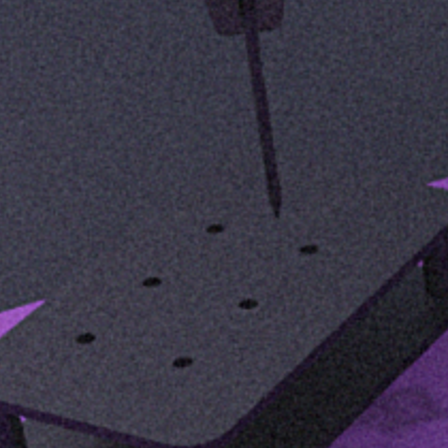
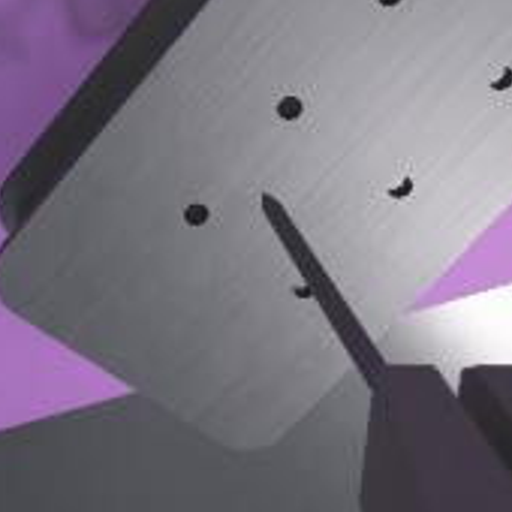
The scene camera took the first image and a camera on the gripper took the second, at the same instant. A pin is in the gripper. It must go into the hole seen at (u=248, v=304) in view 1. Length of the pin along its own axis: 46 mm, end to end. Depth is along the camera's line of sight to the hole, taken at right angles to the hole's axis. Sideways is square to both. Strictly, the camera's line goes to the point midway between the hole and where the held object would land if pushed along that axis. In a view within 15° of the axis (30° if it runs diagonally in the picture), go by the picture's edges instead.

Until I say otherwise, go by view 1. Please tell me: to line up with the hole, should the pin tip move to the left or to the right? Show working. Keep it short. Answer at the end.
Leading end at (277, 218), hole at (248, 304)
Gap along the axis ≈ 11.5 mm
Pushed straight in, it lands at (287, 284)
Its miss has a component of 42.1 px to the right
Scale that way ≈ 6.52 px/mm
Offset = 42.1 / 6.52 = 6.5 mm
Final answer: left

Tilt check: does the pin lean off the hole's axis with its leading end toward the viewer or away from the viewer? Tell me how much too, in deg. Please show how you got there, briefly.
Leading end at (277, 218)
30 mm back along its center line: (251, 42)
If it were straight, that would be at (250, 34)
The difference has a component of 7.2 px toward the viewer
At about 2.99 px/mm, that's 7.2 / 2.99 = 2.4 mm
Its rear end leans asin(2.4 / 30) = 5° that way, so its leading end points away from the viewer
Final answer: away, 5°

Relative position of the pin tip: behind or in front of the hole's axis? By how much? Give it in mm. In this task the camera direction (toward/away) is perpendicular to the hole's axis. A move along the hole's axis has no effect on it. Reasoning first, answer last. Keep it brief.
View 1: leading end at (277, 218), hole at (248, 304)
View 2: leading end at (262, 193), hole at (290, 108)
Let g be the gap along the axis, d the offset away from view 1's camera, and s the offset to the right in view 1
s ≈ 6.5 mm
In view 1 it looks 12.0 mm out along the axis: 0.87 g + 0.5 d = 12.0
In view 2 it looks -7.7 mm across the axis (right is positive): -0.6 d - 0.8 s = -7.7
Solving: g = 11.4 mm, d = 4.2 mm
Final answer: behind, 4.2 mm
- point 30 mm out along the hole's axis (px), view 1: (219, 126)
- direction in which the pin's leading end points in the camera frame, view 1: [0.05, 0.71, 0.70]
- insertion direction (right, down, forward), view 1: [0.07, 0.77, 0.64]
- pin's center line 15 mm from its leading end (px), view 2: (314, 274)
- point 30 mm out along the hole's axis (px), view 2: (411, 269)
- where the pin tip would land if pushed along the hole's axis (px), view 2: (234, 141)
